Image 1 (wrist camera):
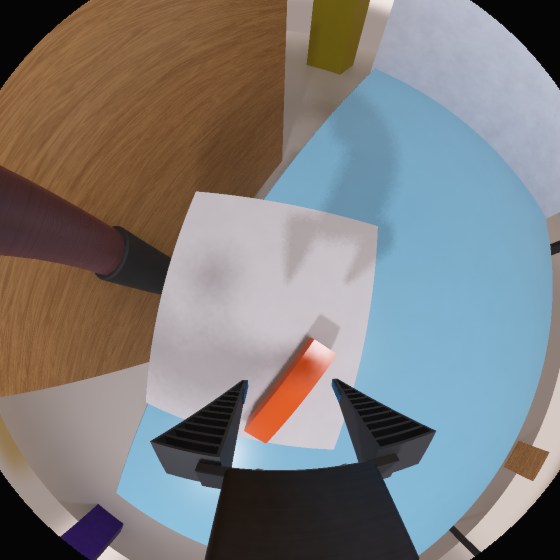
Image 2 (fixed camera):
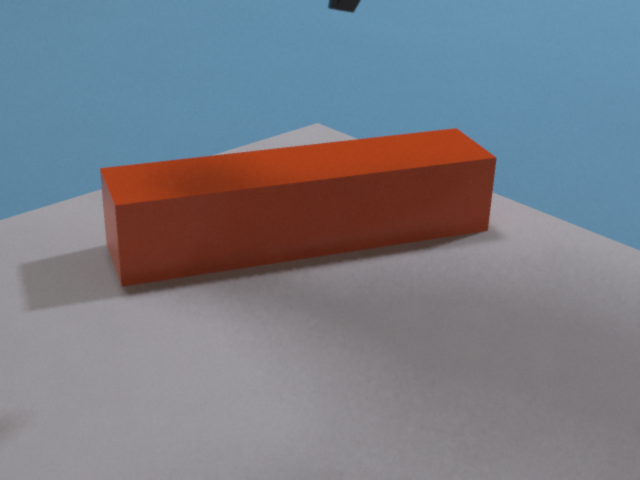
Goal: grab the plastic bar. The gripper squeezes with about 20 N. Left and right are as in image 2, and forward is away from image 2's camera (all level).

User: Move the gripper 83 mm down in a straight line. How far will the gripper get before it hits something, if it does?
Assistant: About 68 mm
